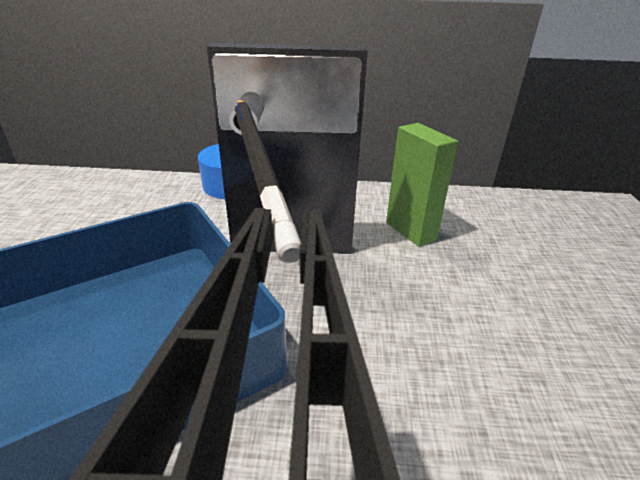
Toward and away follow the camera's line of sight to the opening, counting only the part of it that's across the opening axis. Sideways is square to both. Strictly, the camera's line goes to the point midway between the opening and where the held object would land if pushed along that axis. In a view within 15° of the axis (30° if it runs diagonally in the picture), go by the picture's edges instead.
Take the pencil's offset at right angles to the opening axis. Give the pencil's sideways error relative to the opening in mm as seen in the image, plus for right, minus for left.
-6.7 mm

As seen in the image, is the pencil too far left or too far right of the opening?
Too far left

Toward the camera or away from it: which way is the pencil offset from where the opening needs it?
Toward

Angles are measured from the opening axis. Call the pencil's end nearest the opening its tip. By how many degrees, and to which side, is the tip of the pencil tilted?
15° to the left

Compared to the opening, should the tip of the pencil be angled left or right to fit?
Right.
